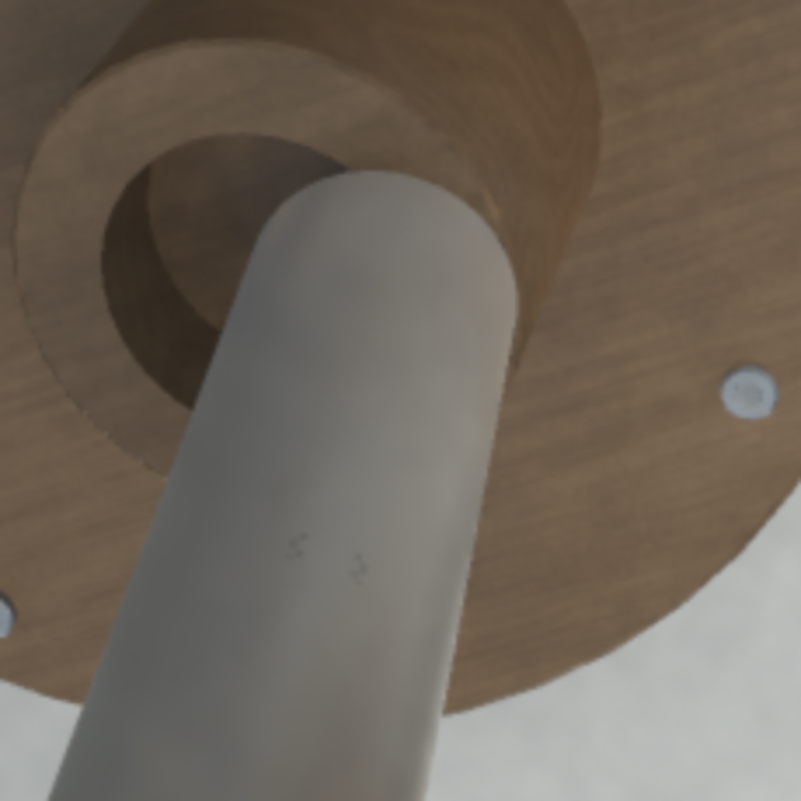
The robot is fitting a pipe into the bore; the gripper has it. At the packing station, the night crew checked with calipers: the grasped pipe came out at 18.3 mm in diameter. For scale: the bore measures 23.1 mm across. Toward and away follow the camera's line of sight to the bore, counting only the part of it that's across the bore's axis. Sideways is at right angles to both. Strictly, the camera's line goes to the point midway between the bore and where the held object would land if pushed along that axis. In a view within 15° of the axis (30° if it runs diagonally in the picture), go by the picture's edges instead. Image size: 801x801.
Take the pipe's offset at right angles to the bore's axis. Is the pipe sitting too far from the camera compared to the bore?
No
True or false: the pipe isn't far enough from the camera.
True
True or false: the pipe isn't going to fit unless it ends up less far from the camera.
False
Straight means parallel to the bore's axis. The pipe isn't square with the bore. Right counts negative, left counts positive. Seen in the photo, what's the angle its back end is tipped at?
-5°
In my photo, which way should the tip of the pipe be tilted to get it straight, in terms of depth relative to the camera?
Toward the camera
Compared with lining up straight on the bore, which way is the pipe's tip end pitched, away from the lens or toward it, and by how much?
Away from the lens, 4°
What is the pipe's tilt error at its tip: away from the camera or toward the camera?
The tip is off by 4° away from the camera.
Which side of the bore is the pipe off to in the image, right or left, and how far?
Right, 7.1 mm
